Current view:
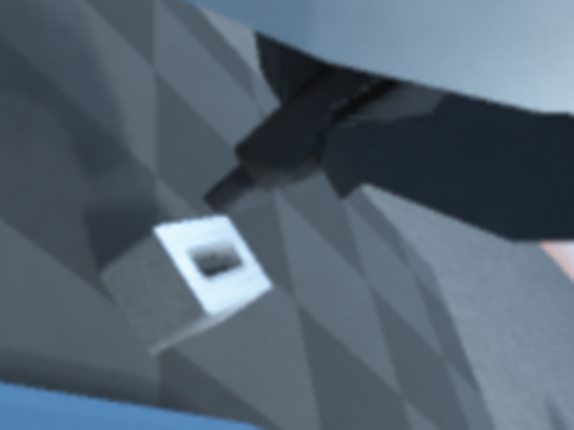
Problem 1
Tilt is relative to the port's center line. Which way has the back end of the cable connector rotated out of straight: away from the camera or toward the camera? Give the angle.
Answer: Toward the camera, 10°

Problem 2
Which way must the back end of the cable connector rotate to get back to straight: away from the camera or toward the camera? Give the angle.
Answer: Away from the camera, 10°

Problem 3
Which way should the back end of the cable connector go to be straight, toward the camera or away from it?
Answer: Away from the camera, by 10°.

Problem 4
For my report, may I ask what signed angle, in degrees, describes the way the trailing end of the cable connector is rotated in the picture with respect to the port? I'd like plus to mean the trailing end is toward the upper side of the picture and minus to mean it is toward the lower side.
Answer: +4°

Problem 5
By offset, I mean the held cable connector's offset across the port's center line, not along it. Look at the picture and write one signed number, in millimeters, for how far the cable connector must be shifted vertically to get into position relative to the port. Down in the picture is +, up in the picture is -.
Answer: +8 mm

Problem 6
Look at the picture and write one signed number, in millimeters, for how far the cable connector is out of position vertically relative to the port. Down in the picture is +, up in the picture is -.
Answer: -8 mm

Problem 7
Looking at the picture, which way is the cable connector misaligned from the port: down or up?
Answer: Up
